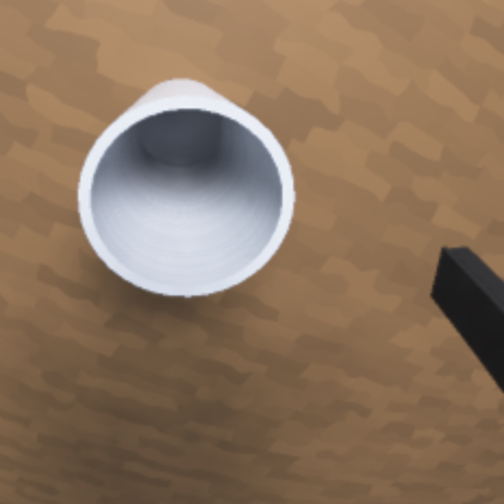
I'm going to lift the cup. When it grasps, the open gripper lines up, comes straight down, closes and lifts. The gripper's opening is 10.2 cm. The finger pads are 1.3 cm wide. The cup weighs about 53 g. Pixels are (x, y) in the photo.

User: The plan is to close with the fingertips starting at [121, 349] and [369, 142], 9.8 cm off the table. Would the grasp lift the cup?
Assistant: No.
